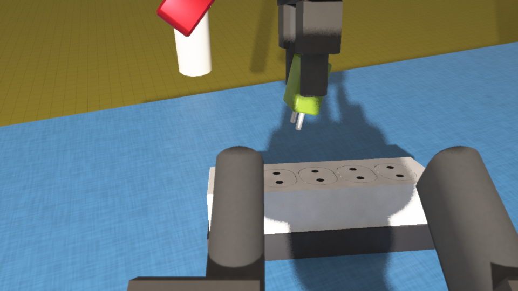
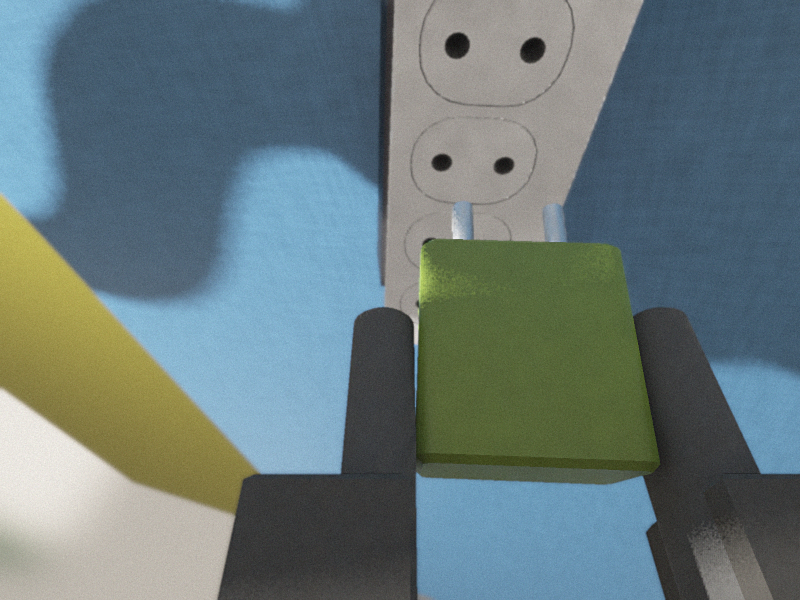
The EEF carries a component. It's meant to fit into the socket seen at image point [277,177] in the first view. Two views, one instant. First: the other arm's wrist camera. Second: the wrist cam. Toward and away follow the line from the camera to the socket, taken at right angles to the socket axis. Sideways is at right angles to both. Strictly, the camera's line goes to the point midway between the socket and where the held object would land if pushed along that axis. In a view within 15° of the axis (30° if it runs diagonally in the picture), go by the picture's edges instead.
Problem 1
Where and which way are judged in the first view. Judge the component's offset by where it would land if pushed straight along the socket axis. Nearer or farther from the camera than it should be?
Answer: farther
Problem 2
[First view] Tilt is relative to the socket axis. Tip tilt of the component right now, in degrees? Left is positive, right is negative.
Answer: +13°
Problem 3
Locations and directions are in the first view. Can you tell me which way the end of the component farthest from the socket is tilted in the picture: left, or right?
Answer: Right
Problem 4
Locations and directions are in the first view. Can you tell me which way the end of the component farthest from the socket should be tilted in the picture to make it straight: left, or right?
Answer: Left
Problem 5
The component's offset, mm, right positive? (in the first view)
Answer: 13.9 mm
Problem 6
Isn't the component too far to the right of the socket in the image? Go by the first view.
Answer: Yes
